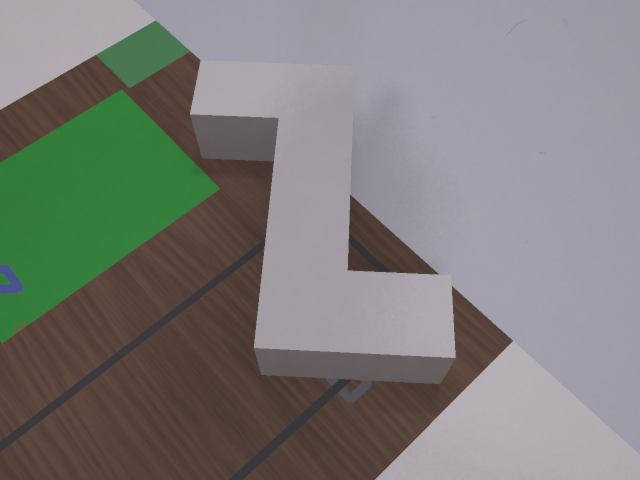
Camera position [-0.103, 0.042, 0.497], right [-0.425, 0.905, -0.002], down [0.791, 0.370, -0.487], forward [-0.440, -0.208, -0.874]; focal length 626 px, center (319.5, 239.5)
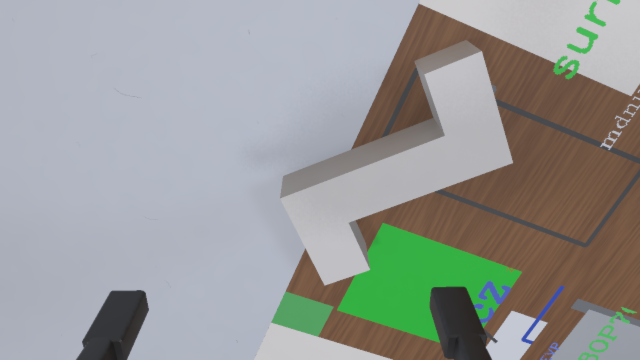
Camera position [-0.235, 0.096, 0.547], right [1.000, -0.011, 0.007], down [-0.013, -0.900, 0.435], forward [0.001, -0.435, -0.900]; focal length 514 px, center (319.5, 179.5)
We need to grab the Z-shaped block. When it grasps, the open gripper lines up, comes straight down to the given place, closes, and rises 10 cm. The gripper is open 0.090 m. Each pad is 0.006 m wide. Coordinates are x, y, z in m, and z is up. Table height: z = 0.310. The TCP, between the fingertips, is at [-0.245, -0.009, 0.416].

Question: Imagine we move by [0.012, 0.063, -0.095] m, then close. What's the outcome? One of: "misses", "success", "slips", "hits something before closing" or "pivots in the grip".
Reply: misses

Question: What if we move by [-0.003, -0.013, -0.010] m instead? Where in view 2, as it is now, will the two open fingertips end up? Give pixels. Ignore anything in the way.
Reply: [153, 311] and [412, 308]

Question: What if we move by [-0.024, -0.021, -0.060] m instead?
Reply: [140, 251] and [343, 249]

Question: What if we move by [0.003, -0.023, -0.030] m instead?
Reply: [188, 298] and [418, 295]

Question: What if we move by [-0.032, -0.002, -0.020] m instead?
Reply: [74, 269] and [327, 266]

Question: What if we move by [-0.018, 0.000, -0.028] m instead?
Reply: [122, 251] and [366, 248]

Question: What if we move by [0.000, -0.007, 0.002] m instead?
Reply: [149, 321] and [429, 318]
